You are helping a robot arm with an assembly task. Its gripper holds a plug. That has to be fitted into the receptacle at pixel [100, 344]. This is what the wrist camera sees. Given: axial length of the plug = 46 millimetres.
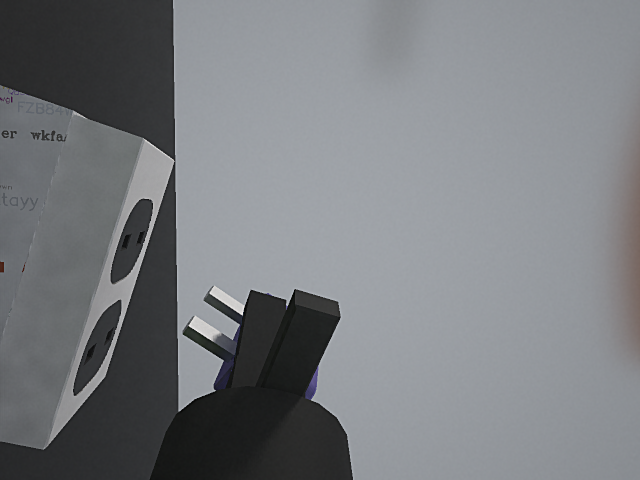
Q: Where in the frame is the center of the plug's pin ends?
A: (198, 307)

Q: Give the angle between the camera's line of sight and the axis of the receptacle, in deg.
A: 78.9

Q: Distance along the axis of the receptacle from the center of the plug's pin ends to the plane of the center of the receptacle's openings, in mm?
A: 32.5 mm

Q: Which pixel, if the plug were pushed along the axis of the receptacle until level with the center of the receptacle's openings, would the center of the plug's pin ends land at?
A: (103, 280)

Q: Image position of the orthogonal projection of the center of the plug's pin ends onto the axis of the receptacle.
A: (181, 364)

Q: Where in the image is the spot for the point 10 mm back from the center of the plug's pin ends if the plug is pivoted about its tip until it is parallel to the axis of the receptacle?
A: (226, 314)

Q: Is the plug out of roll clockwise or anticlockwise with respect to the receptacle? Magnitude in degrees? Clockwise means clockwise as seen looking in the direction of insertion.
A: 21.2 deg anticlockwise

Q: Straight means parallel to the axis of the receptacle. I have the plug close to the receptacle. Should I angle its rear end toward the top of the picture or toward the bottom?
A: Top

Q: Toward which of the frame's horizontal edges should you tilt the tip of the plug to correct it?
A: Toward the bottom edge

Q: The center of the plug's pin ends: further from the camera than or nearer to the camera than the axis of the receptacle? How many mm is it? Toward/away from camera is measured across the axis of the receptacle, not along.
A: 33.8 mm nearer

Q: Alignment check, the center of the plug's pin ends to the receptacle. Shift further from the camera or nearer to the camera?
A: further

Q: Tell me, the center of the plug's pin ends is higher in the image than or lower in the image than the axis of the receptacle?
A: higher

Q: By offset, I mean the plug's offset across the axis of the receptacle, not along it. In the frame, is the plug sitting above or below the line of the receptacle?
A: Above

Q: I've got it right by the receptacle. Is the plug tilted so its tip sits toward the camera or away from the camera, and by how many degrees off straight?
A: Tip toward the camera, 5.0°

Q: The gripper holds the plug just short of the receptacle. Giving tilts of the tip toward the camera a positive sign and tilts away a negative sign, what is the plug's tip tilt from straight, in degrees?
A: +5.0°

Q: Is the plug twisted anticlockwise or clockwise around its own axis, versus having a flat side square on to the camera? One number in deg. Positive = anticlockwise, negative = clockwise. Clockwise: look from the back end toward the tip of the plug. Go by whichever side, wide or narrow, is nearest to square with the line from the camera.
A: +35.1
